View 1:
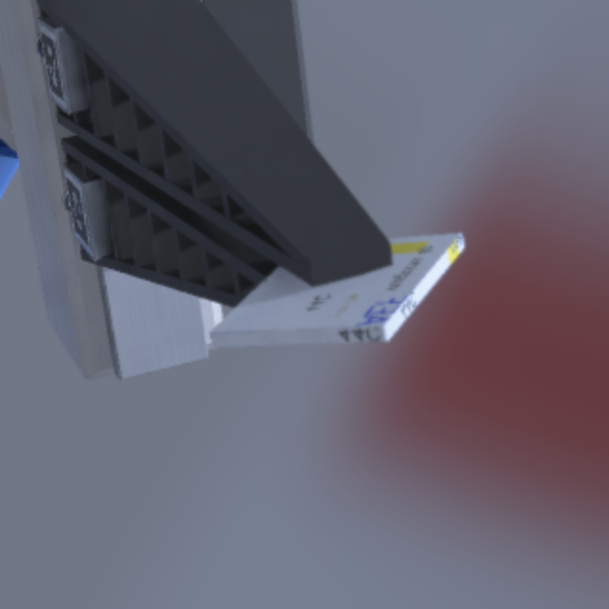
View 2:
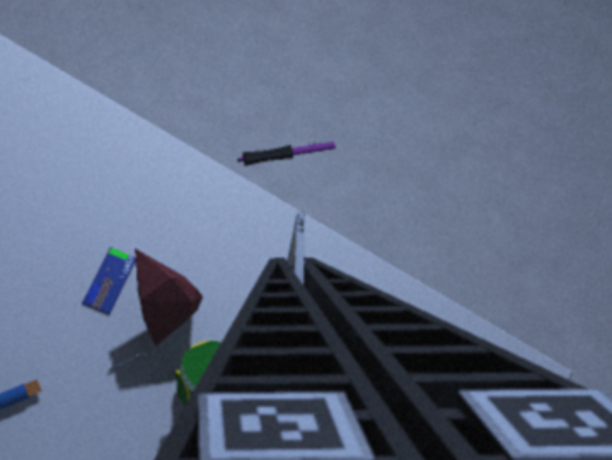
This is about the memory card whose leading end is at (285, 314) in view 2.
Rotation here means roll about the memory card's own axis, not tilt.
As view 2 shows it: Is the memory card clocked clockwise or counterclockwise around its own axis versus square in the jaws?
clockwise

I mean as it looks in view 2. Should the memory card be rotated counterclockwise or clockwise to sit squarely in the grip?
counterclockwise

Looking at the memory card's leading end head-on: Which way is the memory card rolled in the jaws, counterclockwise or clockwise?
counterclockwise

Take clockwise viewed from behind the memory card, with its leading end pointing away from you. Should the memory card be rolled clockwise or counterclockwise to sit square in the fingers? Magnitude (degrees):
counterclockwise, 6°
